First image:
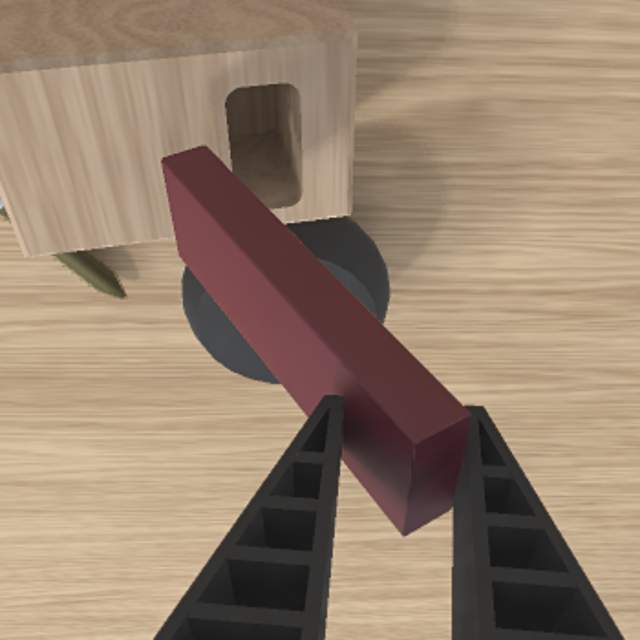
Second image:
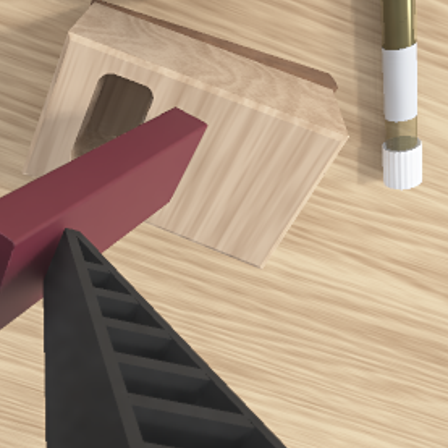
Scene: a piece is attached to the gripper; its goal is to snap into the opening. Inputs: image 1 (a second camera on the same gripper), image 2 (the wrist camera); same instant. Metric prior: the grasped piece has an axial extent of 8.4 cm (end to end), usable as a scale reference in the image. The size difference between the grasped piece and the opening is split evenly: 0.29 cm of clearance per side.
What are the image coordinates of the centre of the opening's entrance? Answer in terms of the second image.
(109, 129)

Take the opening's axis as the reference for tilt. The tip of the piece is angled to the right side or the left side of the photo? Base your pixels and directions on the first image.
It is angled to the left side.

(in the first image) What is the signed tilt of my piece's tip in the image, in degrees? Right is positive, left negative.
-20°

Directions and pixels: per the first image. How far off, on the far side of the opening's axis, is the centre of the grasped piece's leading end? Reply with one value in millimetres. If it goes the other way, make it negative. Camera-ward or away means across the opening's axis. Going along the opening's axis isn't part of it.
1.7

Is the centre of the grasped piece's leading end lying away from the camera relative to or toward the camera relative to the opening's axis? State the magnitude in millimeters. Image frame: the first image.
1.7 mm away

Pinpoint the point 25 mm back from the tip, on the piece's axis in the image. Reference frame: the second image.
(128, 183)

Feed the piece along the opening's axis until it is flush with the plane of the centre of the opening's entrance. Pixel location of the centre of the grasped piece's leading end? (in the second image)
(174, 141)

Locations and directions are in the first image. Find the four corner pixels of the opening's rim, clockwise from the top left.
(223, 89), (300, 81), (303, 205), (236, 213)

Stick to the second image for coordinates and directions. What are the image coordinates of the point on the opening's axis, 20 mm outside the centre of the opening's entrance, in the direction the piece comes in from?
(97, 157)

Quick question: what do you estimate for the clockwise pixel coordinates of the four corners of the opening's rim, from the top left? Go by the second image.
(102, 69), (157, 90), (116, 185), (66, 165)

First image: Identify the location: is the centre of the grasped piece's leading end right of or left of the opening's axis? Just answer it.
Left

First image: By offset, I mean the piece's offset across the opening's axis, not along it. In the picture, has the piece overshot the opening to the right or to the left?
It has overshot to the left.

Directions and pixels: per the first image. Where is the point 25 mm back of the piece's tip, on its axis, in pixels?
(247, 266)

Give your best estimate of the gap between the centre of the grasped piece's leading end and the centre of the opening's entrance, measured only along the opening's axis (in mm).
10.5

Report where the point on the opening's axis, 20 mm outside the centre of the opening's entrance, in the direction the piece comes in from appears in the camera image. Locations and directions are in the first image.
(282, 204)

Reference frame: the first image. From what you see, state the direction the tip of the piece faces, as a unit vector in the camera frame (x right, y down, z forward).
[-0.54, -0.63, 0.56]

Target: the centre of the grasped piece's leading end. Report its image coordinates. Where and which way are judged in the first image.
(192, 203)

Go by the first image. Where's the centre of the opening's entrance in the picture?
(266, 151)

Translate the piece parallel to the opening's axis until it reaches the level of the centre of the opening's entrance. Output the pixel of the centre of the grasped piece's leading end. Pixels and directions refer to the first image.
(187, 175)

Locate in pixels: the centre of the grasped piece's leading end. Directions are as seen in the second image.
(171, 156)
